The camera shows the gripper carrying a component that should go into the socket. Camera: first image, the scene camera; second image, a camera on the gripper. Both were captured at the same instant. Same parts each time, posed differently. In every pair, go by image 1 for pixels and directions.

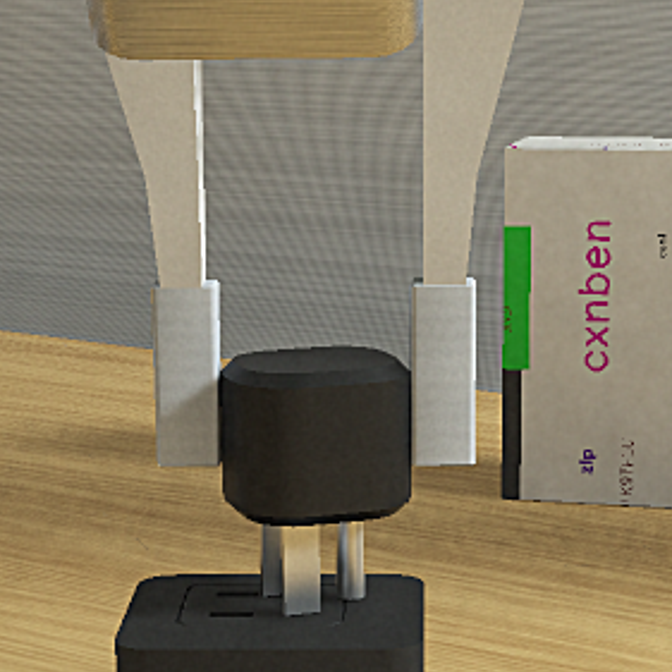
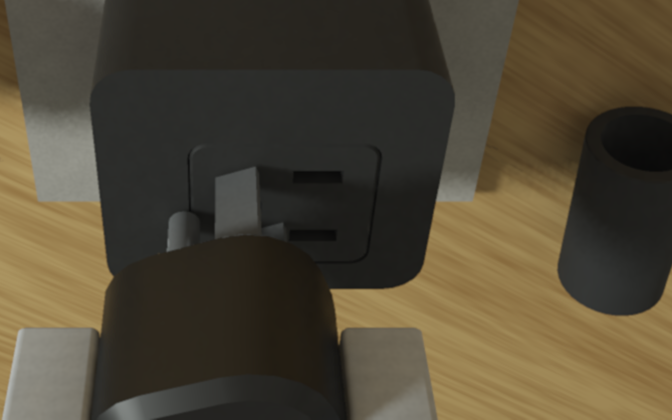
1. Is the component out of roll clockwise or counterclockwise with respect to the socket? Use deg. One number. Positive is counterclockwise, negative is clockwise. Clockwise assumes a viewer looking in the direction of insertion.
+20.9
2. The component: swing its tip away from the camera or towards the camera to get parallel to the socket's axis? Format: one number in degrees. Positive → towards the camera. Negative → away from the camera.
0.0
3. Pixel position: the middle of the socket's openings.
(263, 604)
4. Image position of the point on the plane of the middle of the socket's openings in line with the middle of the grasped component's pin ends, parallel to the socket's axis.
(318, 602)

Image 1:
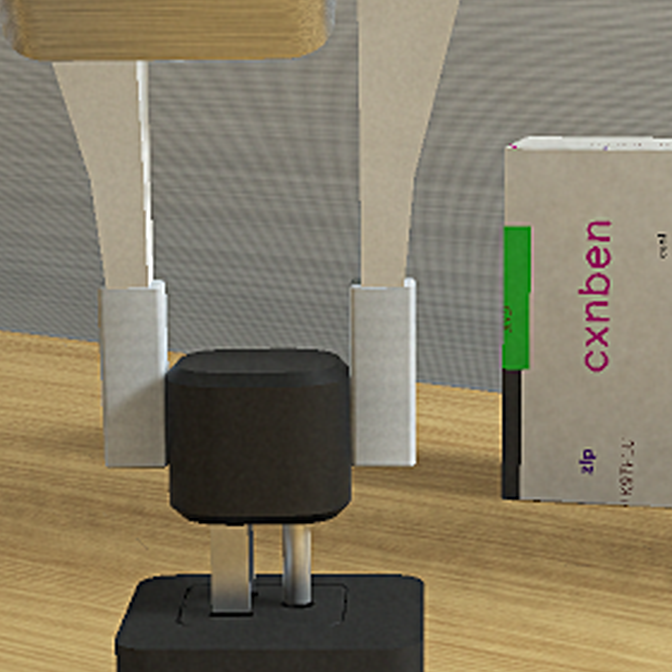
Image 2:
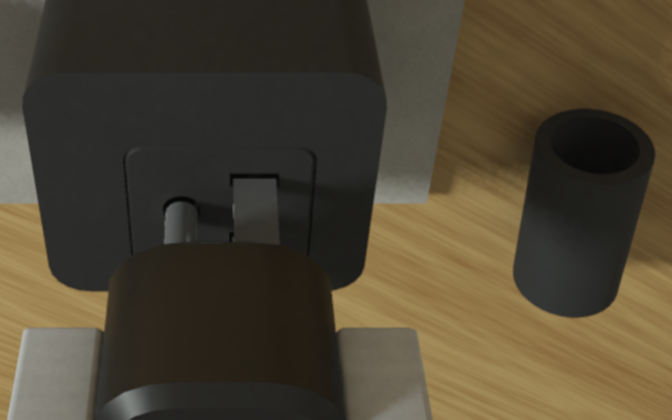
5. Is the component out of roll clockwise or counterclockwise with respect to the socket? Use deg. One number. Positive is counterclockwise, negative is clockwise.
0.0
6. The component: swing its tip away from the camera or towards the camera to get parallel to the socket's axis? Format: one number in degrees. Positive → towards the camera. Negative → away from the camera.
0.0
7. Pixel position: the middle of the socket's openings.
(263, 604)
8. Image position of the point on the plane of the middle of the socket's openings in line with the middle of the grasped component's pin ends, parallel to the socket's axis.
(263, 604)

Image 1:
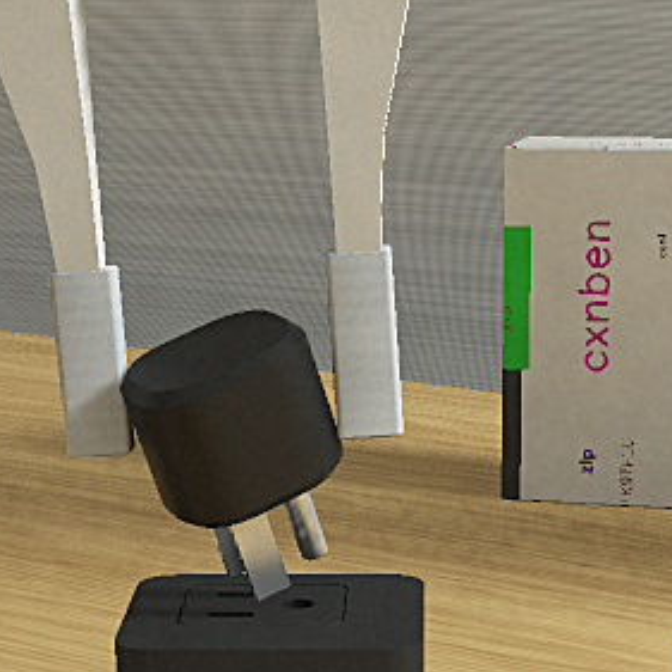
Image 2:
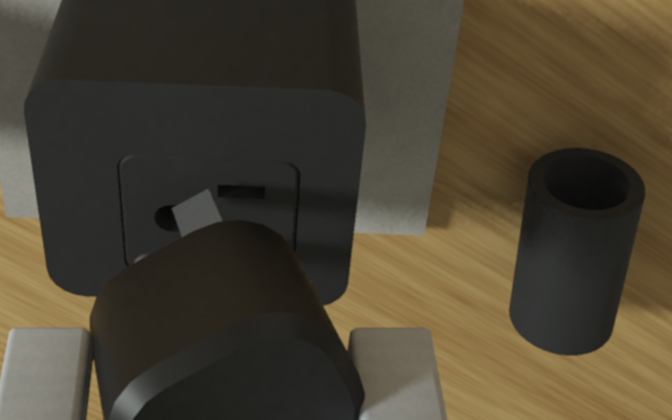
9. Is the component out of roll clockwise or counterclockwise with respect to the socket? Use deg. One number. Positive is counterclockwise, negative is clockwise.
+25.0
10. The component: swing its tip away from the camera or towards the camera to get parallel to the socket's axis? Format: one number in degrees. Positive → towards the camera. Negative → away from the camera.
+11.9
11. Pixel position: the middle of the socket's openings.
(263, 604)
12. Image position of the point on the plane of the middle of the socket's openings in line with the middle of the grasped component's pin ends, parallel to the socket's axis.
(286, 603)

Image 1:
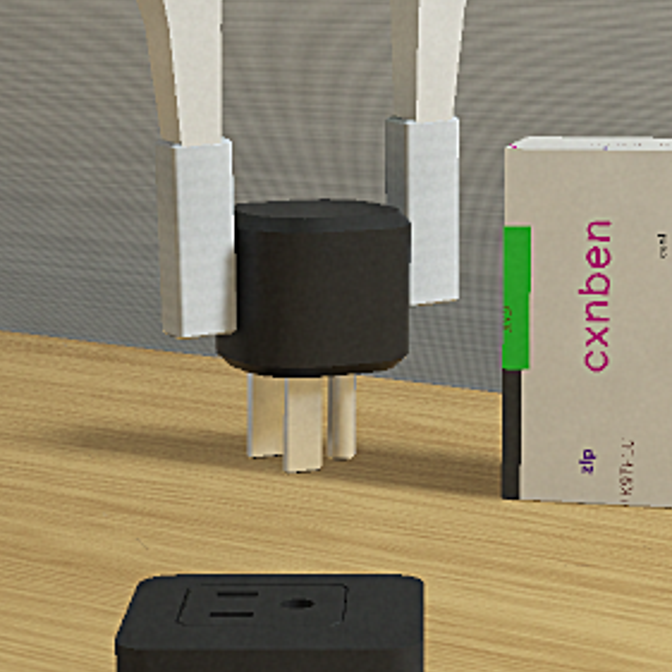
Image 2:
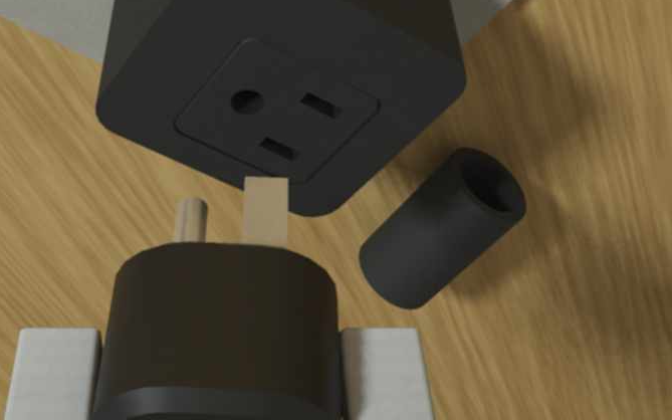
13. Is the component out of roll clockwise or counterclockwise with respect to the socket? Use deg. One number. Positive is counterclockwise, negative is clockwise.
+31.9
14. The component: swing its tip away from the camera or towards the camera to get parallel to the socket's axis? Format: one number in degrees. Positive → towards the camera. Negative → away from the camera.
+0.1
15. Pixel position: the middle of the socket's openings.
(263, 604)
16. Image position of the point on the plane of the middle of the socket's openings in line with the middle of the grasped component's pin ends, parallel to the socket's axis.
(312, 604)

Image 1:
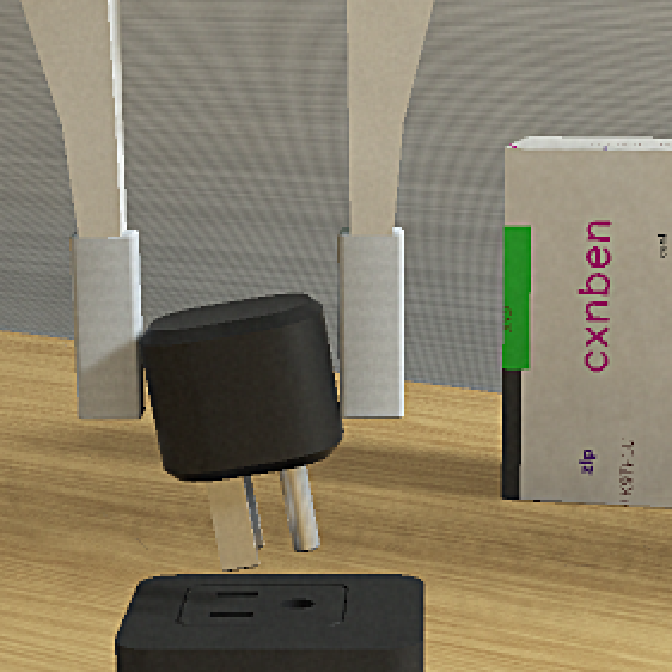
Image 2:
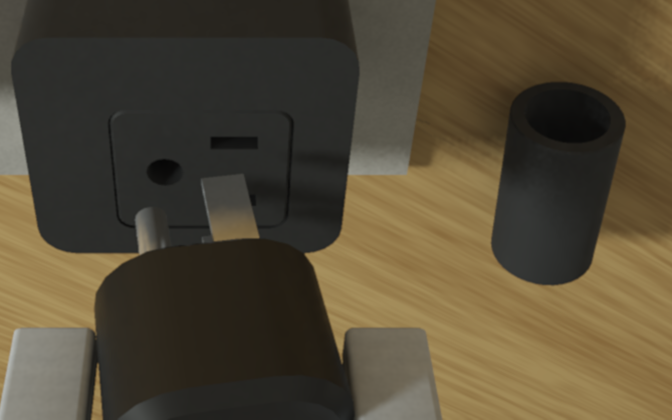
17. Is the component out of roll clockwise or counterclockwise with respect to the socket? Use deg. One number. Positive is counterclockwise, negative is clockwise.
0.0
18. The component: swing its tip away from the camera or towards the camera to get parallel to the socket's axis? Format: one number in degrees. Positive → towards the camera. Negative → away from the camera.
-0.7
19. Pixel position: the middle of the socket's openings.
(263, 604)
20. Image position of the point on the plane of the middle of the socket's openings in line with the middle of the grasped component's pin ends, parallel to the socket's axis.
(274, 604)
